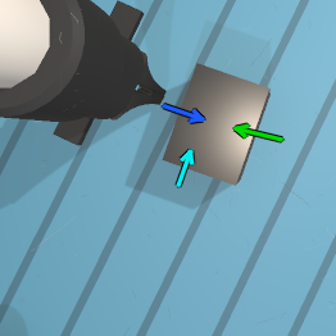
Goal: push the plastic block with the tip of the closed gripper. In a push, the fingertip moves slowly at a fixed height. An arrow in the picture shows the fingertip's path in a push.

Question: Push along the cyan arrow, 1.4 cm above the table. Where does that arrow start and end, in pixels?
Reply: From (178, 185) to (190, 151)

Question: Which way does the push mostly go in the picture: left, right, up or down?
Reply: up

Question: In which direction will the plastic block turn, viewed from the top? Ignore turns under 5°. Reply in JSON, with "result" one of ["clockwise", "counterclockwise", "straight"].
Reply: {"result": "clockwise"}
